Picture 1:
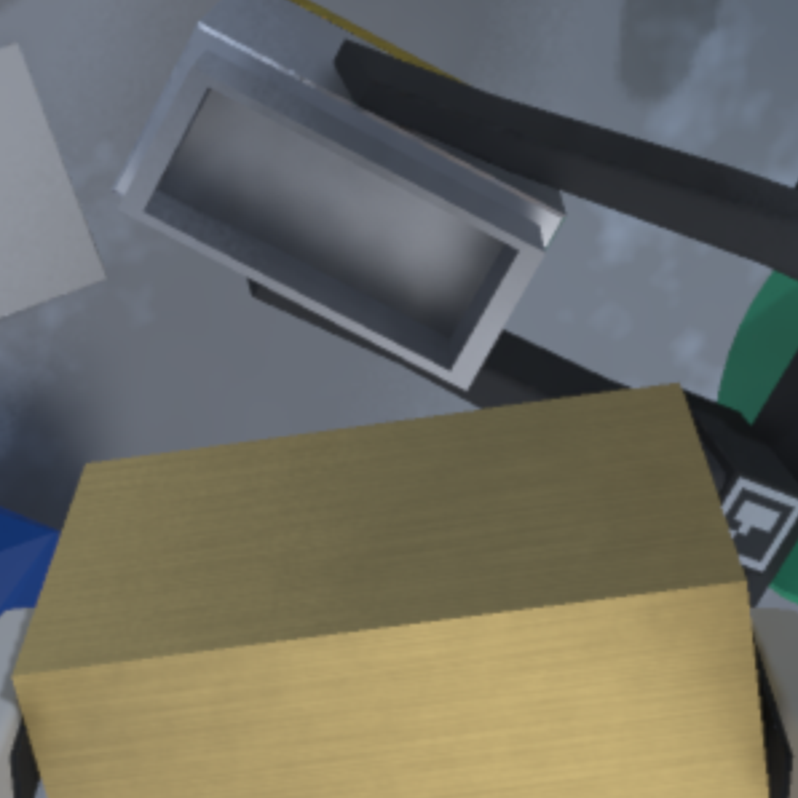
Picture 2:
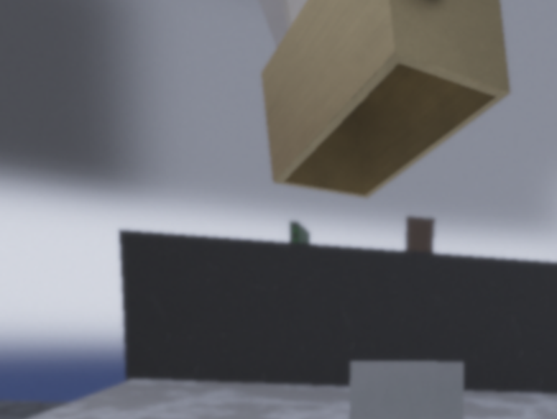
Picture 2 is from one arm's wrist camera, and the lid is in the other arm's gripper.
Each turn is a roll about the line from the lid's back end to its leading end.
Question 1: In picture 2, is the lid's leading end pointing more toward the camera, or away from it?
Toward

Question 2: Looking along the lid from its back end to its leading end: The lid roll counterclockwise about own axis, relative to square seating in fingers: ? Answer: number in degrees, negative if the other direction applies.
9.0
